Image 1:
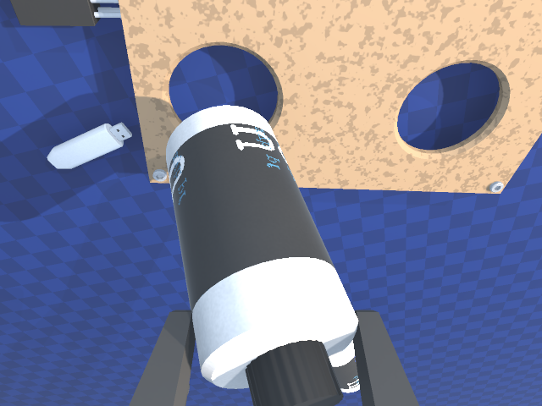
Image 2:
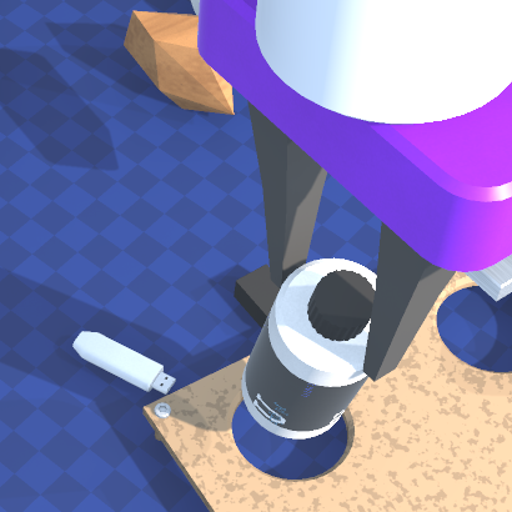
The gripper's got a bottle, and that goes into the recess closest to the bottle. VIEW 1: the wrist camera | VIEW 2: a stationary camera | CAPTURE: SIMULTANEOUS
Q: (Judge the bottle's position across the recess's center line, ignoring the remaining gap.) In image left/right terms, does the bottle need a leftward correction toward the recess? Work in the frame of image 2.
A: No
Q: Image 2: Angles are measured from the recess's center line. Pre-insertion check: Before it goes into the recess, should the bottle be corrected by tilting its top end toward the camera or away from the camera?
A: Its top end should be tilted 13.0° away from the camera.
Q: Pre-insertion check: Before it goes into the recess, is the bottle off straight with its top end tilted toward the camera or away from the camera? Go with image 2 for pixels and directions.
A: Its top end is tilted 13.0° toward the camera.
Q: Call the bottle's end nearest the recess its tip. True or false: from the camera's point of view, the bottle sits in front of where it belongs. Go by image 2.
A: True
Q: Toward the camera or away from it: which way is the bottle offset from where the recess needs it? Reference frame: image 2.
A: Toward
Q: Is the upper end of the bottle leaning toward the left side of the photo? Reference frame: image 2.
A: No
